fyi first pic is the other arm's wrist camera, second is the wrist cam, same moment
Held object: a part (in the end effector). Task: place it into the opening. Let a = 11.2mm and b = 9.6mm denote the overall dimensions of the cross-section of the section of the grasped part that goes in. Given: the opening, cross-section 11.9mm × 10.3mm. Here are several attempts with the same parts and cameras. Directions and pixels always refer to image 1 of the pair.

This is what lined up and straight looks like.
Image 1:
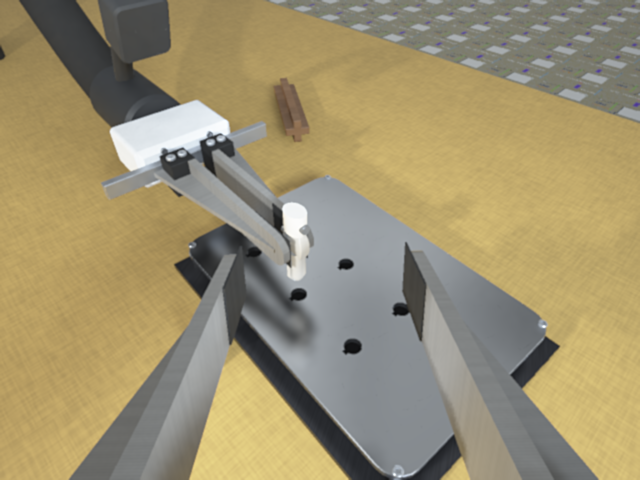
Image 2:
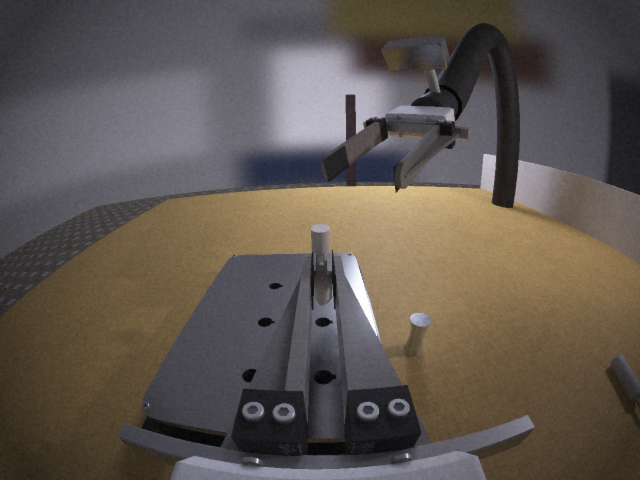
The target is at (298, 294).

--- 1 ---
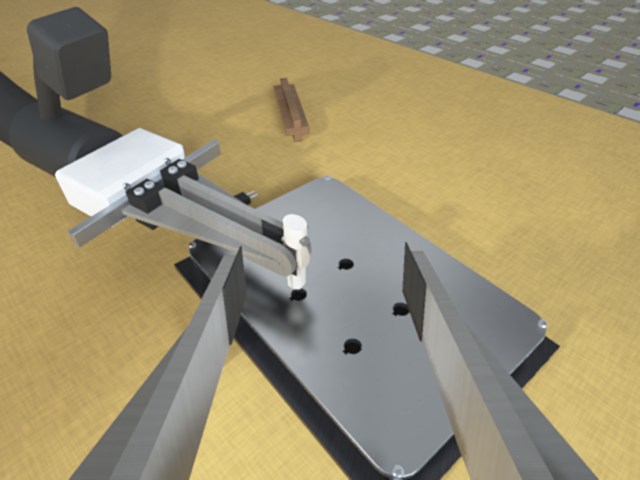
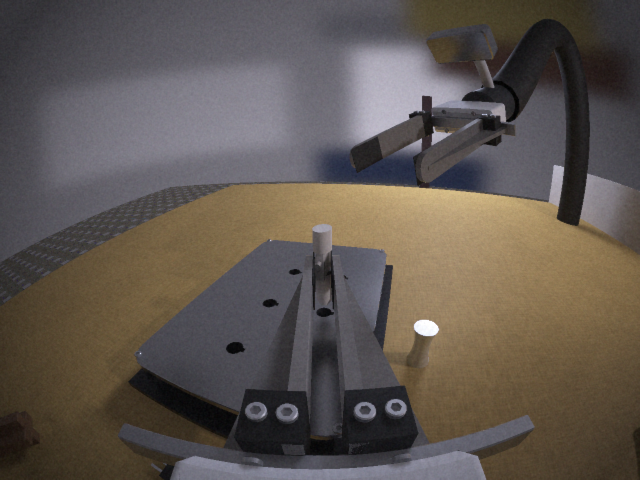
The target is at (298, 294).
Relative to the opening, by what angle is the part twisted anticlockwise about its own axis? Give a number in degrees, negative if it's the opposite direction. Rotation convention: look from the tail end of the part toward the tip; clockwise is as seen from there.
0
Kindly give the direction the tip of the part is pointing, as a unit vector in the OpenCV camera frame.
[0.00, 0.72, 0.69]

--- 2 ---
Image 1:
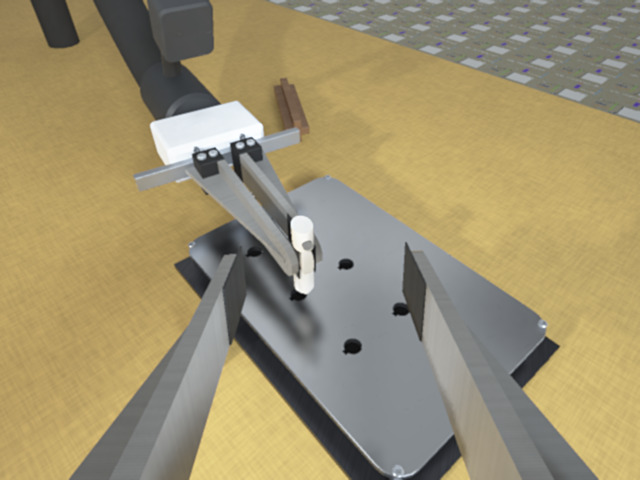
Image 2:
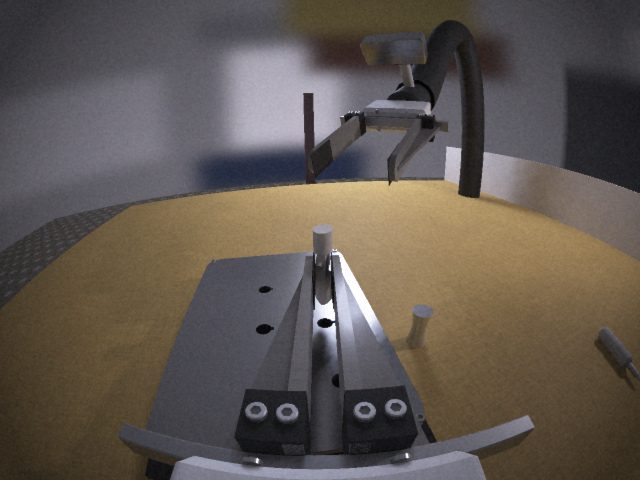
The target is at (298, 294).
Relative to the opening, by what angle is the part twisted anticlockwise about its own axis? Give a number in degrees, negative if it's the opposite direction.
-20
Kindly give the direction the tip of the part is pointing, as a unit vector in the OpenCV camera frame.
[0.02, 0.74, 0.67]

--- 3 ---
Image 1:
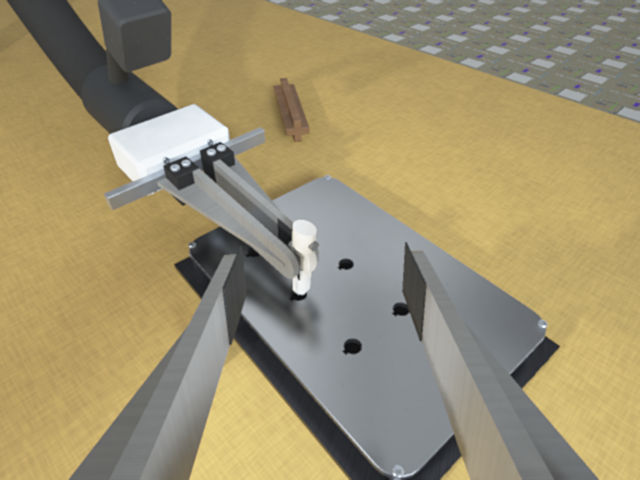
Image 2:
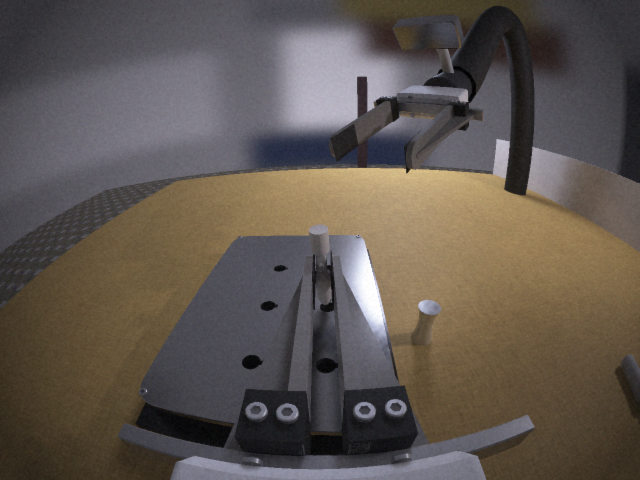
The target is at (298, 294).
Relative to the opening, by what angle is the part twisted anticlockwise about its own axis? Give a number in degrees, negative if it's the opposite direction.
2
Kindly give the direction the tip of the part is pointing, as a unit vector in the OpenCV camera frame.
[-0.05, 0.74, 0.67]

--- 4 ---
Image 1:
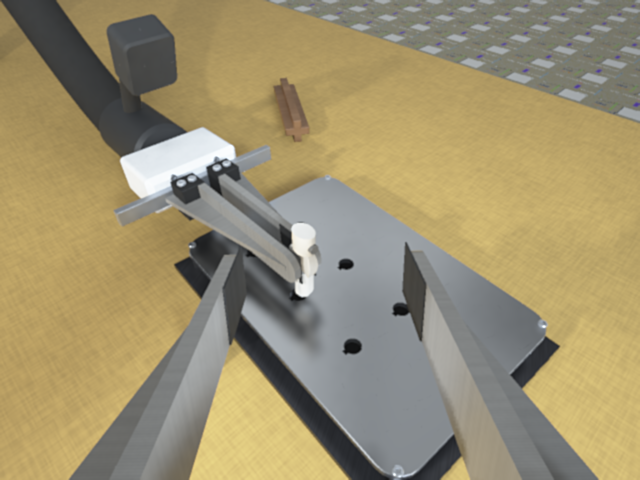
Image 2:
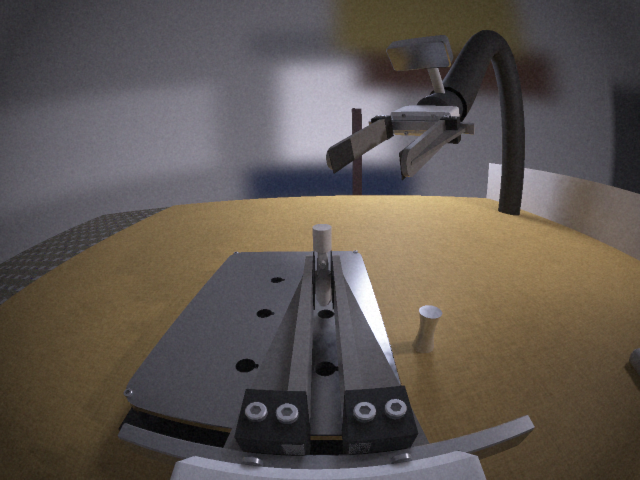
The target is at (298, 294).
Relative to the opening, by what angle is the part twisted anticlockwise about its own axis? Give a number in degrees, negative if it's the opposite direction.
1
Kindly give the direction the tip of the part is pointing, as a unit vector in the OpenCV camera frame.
[0.00, 0.73, 0.69]

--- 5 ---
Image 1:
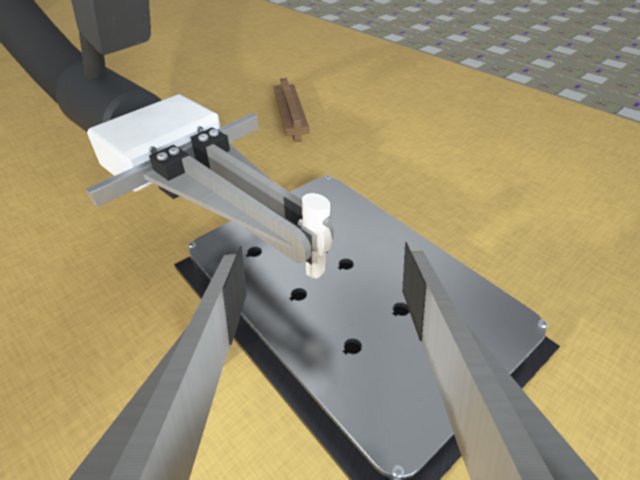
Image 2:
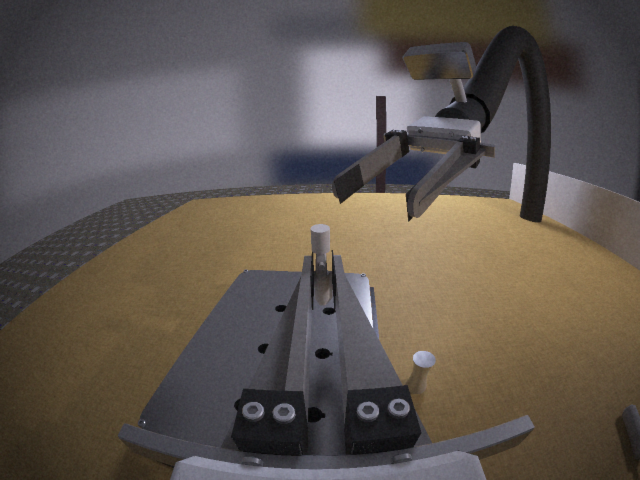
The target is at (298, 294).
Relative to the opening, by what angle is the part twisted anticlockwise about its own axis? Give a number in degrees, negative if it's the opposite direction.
7
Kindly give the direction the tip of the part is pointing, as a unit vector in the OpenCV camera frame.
[0.00, 0.73, 0.69]
